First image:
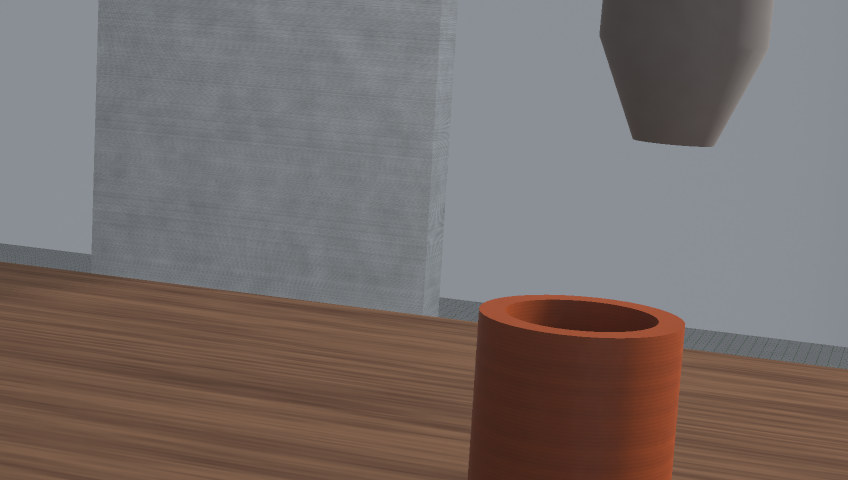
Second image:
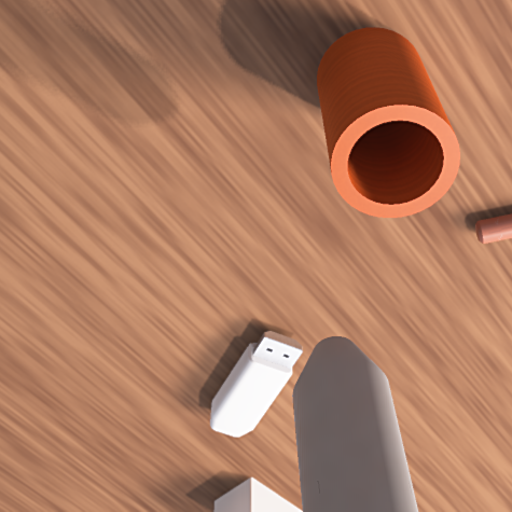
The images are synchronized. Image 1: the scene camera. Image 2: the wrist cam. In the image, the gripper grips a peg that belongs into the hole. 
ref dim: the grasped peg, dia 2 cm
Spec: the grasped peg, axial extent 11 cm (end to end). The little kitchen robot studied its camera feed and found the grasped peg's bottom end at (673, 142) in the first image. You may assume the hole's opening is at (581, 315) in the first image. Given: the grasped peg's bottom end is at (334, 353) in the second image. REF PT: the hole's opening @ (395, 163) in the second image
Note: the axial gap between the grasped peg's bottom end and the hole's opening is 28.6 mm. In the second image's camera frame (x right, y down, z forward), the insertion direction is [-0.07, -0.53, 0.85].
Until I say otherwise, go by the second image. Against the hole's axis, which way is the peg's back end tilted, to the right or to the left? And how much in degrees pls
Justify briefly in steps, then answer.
Leading end at (334, 353)
30 mm back along its center line: (352, 465)
If it were straight, that would be at (348, 465)
The difference has a component of 4.0 px to the right
At about 5.38 px/mm, that's 4.0 / 5.38 = 0.7 mm
Its back end leans asin(0.7 / 30) = 1° that way, so its leading end points to the left
So: Right, 1 deg
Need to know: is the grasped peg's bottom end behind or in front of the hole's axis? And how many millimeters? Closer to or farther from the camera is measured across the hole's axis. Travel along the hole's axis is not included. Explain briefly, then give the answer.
The second image: leading end at (334, 353), hole at (395, 163)
The first image: leading end at (673, 142), hole at (581, 315)
Let g be the gap along the axis, d the offset away from the second image's camera, and s the offset to the right in the second image
s ≈ -21.6 mm
In the second image it looks 35.5 mm out along the axis: 0.52 g + 0.85 d + 0.1 s = 35.5
In the first image it looks 21.6 mm out along the axis: 0.98 g - 0.11 d + 0.16 s = 21.6
Solving: g = 28.6 mm, d = 26.8 mm
So: Behind, 26.8 mm
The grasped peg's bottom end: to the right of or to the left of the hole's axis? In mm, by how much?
Left, 21.6 mm
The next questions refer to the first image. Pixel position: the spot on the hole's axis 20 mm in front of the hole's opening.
(592, 177)
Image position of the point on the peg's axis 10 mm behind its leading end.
(681, 59)
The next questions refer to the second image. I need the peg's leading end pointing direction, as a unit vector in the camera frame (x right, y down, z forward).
[-0.10, -0.52, 0.85]
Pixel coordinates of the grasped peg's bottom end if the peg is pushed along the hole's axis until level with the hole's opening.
(324, 272)
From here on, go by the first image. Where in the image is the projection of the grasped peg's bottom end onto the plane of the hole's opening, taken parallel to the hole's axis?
(653, 373)
